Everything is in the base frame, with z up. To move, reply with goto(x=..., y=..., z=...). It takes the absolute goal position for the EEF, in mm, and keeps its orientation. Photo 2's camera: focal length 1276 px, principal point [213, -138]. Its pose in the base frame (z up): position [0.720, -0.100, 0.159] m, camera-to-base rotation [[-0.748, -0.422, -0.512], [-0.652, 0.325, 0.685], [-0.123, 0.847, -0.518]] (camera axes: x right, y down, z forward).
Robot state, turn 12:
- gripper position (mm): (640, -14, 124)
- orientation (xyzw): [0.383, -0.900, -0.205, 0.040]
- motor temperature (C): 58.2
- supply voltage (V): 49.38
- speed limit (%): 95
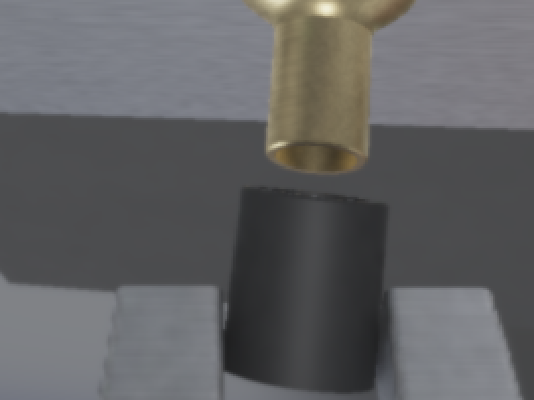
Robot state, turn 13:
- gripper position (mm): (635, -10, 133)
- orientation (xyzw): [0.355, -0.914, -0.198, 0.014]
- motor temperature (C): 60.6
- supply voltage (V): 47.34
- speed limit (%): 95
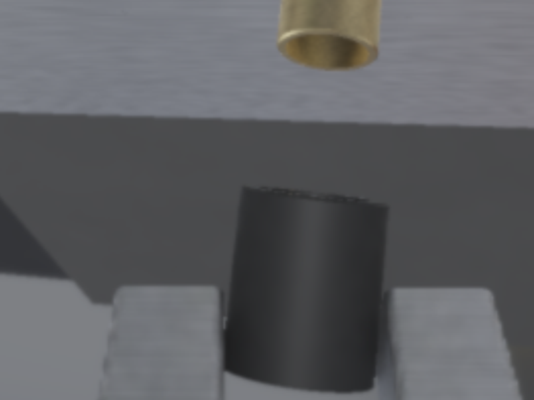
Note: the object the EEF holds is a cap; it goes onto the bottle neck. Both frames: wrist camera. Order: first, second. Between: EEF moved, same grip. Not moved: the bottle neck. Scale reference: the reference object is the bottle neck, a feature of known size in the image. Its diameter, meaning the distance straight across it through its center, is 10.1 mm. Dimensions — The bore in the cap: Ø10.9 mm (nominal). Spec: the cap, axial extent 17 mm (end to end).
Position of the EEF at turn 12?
(640, -14, 124)

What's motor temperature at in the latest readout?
60.6 C

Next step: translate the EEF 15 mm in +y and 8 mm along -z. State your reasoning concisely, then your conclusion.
Now at (635, -10, 133)
Move by (0, 15, -8)
x: 635 + 0 = 635
y: -10 + 15 = 5
z: 133 - 8 = 125
Answer: goto(x=635, y=5, z=125)

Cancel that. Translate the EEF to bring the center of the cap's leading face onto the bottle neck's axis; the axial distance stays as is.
goto(x=637, y=-12, z=133)
